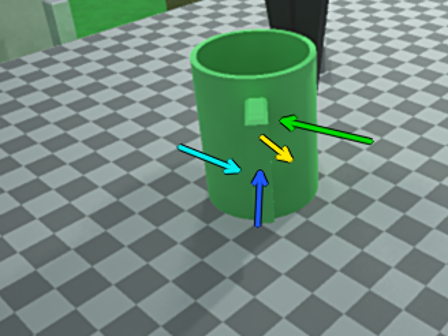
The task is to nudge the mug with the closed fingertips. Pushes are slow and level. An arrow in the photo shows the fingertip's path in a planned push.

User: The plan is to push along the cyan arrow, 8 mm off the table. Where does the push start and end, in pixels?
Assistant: From (180, 147) to (237, 170)

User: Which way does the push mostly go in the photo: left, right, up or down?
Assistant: right

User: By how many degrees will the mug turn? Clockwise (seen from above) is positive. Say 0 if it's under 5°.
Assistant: 0
